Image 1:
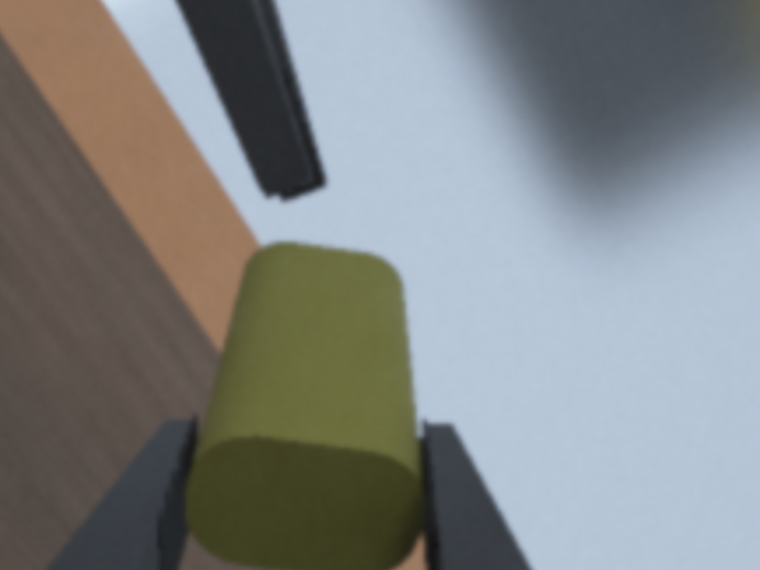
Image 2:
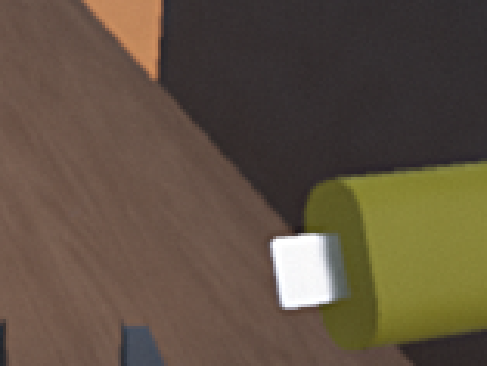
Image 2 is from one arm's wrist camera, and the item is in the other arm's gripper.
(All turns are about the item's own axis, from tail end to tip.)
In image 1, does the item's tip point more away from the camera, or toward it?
Away
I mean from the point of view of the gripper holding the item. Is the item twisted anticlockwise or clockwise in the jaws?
Clockwise
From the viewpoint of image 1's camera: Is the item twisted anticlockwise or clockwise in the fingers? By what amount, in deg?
8.1° clockwise
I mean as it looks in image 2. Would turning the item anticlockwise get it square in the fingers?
No
